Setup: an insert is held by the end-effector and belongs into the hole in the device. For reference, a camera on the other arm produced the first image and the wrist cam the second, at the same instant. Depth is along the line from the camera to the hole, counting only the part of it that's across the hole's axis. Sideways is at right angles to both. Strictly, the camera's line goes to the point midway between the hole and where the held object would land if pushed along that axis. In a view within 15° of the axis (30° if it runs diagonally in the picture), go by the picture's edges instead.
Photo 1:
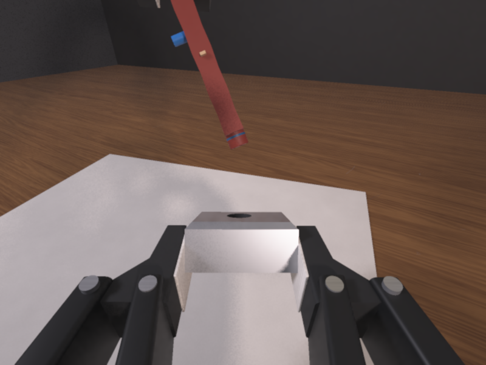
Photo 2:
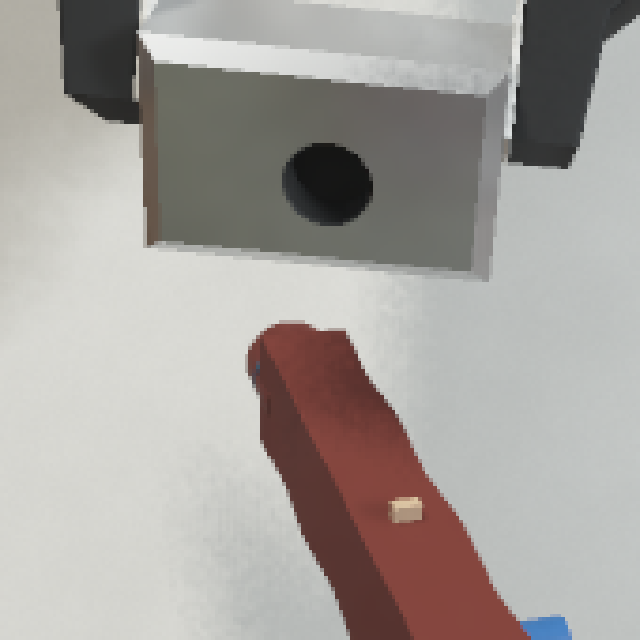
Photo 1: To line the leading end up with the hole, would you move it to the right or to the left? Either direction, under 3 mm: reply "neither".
neither
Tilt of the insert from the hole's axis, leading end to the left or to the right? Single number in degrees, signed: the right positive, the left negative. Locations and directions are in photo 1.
22
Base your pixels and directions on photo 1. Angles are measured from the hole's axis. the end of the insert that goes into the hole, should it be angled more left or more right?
left
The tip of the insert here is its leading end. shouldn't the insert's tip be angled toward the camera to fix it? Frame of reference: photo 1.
yes
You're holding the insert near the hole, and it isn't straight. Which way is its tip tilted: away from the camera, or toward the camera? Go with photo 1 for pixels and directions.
away
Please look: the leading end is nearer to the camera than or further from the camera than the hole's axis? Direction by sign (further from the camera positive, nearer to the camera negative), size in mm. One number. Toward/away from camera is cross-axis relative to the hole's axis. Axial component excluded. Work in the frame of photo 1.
5
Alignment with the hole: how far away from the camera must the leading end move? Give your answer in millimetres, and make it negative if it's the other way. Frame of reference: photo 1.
-5
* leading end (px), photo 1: [239, 146]
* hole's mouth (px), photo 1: [239, 215]
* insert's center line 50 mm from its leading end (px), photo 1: [188, 16]
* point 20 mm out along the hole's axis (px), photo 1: [239, 161]
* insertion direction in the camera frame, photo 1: [-0.01, 1.00, 0.05]
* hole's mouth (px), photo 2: [327, 185]
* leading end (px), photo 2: [287, 357]
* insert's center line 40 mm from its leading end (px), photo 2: [427, 625]
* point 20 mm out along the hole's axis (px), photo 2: [298, 277]
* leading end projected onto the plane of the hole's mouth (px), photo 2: [326, 228]
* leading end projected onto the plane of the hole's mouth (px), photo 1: [239, 213]
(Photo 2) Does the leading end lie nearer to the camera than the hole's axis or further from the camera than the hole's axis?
further
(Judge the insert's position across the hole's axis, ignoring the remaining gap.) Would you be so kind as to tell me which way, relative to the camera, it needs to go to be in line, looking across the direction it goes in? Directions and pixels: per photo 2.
Toward the camera
